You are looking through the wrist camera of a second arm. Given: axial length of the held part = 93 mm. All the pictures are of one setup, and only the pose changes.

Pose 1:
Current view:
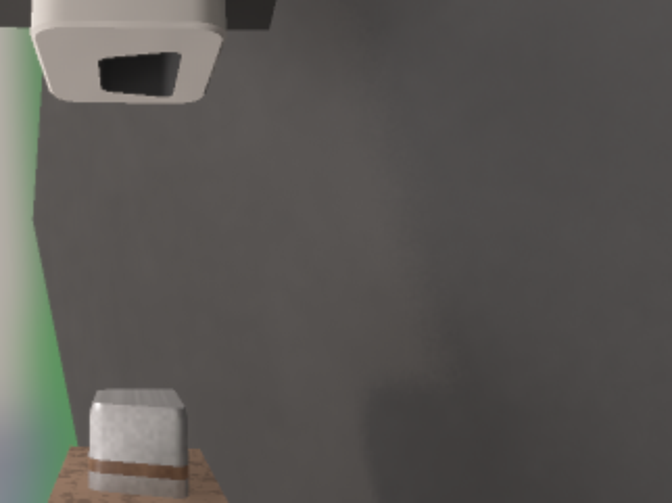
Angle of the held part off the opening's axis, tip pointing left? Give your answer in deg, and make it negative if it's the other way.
0

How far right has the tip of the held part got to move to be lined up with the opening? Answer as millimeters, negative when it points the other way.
0.0

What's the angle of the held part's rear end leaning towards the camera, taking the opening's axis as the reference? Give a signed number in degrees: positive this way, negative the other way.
0

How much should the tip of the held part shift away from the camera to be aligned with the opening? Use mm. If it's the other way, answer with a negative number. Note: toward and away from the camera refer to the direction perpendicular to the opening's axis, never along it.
-0.1

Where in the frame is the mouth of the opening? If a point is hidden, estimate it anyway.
(138, 76)

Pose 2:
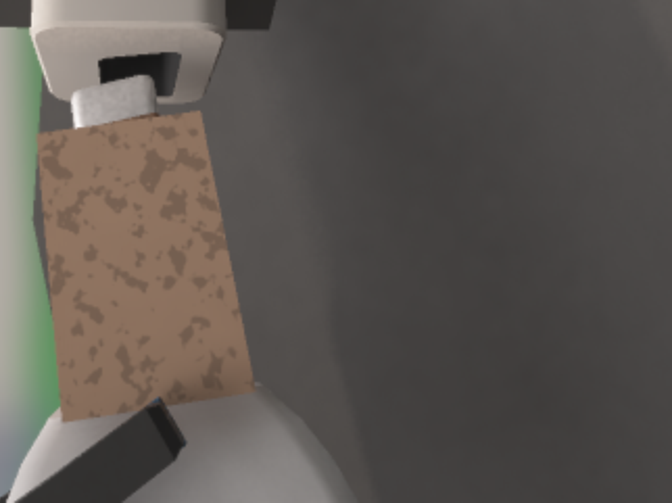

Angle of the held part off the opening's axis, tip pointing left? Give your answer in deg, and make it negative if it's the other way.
+9

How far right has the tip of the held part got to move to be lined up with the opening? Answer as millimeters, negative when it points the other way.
+5.1

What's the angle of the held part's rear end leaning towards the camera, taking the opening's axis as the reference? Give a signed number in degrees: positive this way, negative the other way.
+2

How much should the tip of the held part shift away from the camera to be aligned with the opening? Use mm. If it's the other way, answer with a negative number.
+4.2

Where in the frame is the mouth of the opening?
(138, 76)

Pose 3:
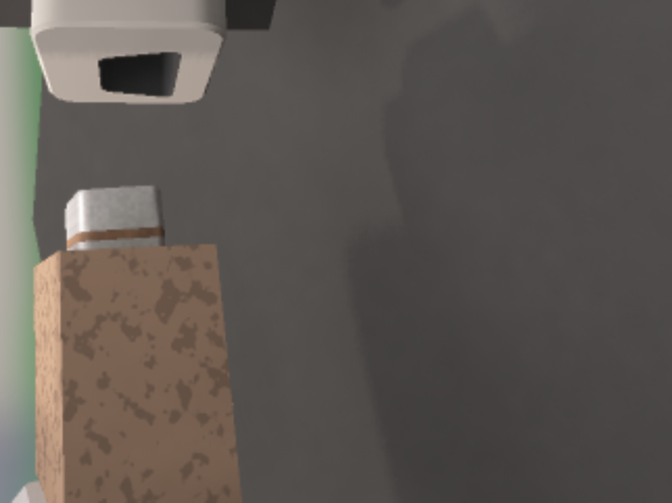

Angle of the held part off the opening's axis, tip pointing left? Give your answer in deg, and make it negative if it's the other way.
+4

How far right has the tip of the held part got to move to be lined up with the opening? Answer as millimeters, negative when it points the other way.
+5.7

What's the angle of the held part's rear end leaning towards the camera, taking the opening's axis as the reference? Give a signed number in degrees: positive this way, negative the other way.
-1

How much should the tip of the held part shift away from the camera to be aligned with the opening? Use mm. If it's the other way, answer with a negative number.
-6.6

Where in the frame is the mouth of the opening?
(138, 76)

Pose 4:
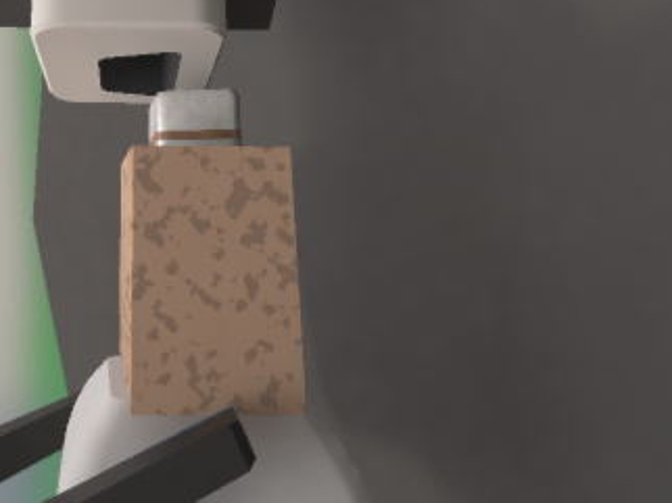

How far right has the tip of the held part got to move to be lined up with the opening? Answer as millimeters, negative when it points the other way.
-10.4

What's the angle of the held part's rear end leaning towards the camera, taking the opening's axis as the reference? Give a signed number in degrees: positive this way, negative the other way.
-7

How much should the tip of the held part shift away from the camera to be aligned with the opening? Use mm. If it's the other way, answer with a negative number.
-1.0

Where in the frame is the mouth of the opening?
(138, 76)

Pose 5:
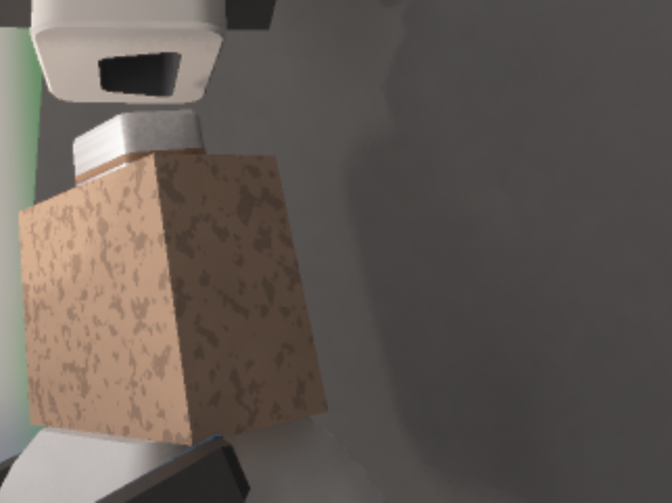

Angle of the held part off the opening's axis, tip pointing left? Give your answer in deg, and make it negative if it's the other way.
+7

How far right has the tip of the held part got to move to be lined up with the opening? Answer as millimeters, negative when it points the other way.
+2.1

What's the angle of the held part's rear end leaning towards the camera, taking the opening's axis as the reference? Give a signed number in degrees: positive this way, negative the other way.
0

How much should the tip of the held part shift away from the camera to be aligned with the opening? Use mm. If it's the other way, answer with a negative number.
0.0

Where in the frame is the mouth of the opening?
(138, 76)

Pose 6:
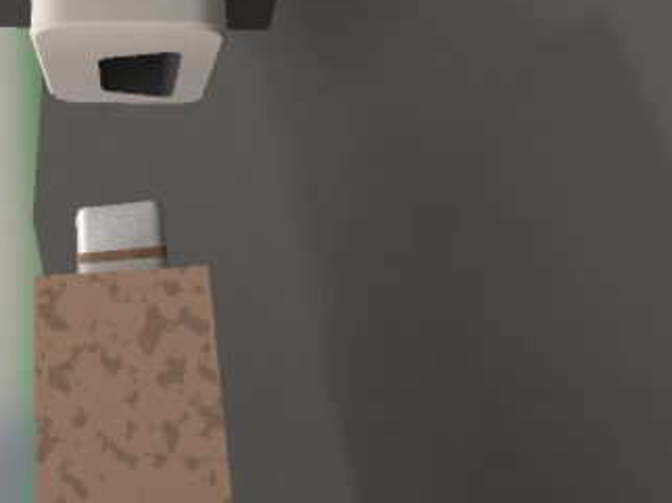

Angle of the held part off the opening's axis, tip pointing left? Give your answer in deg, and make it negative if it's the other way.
+4

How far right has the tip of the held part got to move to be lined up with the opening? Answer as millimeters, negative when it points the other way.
+3.3

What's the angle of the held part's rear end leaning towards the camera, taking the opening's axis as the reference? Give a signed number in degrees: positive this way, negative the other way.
0

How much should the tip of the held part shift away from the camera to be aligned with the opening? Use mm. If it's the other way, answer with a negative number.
+0.8

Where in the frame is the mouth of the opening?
(138, 76)

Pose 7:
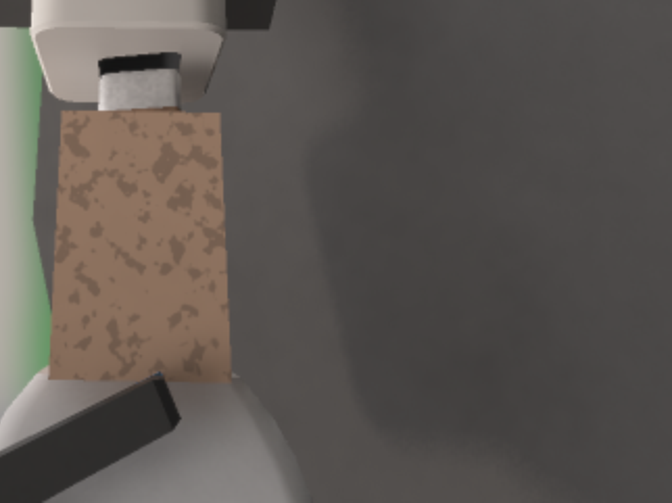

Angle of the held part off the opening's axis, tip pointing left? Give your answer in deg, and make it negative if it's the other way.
0

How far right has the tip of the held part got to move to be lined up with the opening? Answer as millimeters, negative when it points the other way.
0.0

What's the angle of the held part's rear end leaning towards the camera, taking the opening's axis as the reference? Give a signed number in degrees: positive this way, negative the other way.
0

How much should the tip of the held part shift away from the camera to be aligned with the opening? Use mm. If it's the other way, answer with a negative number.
0.0

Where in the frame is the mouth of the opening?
(138, 76)
